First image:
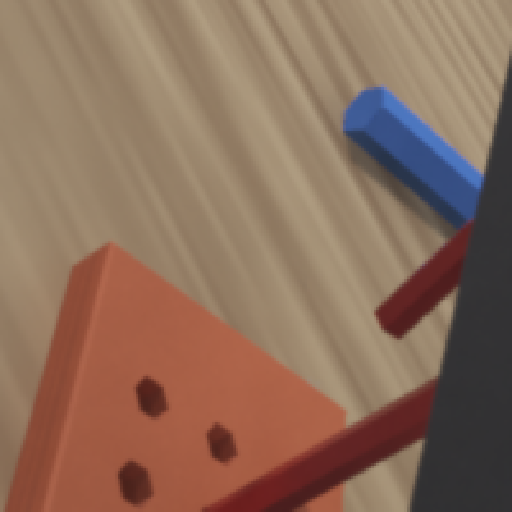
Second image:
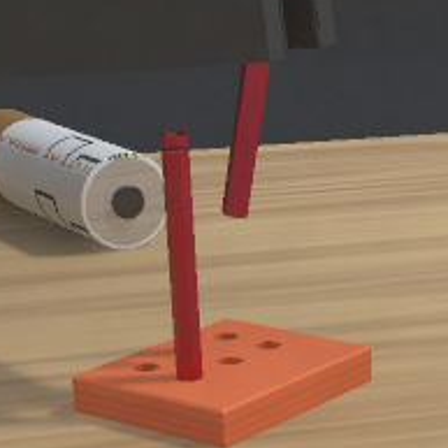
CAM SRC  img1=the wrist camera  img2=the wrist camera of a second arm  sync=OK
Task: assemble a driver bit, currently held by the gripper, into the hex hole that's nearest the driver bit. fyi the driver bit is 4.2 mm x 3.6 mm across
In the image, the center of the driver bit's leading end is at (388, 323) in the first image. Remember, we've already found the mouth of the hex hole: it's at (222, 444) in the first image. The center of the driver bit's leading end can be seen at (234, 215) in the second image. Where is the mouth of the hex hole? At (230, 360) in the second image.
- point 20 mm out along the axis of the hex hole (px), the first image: (373, 355)
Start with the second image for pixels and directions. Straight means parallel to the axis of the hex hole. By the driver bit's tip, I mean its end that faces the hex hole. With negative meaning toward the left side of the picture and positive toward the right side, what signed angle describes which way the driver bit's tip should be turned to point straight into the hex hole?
+11°
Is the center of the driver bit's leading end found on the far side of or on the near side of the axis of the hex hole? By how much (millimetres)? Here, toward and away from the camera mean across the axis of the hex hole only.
1.0 mm to the far side
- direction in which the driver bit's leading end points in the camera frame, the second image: [-0.17, 0.94, 0.30]
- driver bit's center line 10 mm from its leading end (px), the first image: (459, 257)
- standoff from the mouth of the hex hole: 23.5 mm
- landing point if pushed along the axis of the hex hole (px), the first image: (209, 429)
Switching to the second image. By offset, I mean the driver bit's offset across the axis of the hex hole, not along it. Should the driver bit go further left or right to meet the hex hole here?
left
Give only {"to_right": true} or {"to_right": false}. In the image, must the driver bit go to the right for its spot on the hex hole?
{"to_right": false}
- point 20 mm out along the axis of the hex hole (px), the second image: (223, 239)
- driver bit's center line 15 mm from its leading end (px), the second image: (247, 120)
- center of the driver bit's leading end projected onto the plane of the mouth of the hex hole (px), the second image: (241, 358)
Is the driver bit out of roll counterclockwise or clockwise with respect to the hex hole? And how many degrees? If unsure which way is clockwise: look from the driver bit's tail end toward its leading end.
2° clockwise
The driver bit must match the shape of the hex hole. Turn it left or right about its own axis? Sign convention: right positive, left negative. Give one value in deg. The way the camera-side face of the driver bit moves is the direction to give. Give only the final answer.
+2
